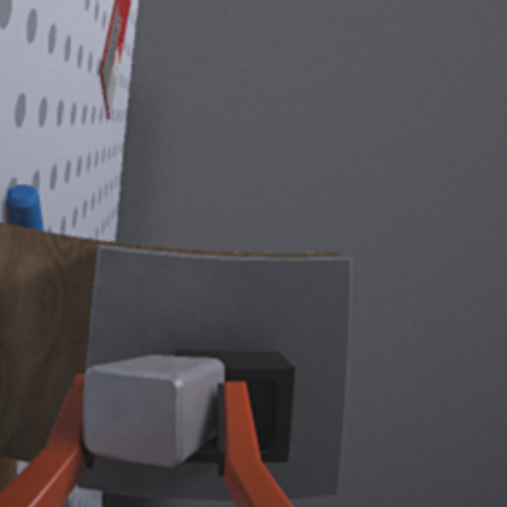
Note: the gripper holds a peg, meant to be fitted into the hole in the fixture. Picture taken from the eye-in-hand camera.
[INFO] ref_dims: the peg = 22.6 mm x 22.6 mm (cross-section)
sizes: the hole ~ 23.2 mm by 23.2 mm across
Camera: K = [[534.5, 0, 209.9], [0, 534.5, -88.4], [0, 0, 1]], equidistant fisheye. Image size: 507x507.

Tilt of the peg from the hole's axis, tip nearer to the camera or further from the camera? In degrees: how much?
Further, 9.1 degrees
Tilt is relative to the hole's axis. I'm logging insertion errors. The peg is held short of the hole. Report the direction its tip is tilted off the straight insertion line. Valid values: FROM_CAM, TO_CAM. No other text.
FROM_CAM
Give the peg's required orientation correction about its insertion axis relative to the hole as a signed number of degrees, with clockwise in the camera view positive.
3.9°
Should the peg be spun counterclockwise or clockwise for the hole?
Clockwise
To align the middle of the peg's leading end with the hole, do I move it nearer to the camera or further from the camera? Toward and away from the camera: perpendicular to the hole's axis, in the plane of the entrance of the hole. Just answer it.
Further
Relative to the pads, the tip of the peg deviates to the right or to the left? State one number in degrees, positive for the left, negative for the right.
-15.5
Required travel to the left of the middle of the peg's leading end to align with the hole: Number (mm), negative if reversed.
-12
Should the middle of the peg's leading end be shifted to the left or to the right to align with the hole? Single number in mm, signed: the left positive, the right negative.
-12
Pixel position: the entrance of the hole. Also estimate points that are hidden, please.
(234, 417)
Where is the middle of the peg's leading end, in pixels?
(183, 393)
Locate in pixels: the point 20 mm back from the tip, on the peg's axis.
(156, 406)
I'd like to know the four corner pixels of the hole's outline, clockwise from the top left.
(194, 380), (279, 381), (274, 451), (189, 450)
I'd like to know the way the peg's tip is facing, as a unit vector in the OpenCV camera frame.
[0.27, 0.63, 0.73]
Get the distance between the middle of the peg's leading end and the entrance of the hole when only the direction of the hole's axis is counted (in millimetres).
4 mm
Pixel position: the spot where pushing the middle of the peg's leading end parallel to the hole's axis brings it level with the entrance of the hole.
(183, 390)
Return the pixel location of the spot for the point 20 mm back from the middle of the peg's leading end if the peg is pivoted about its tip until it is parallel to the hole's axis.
(185, 414)
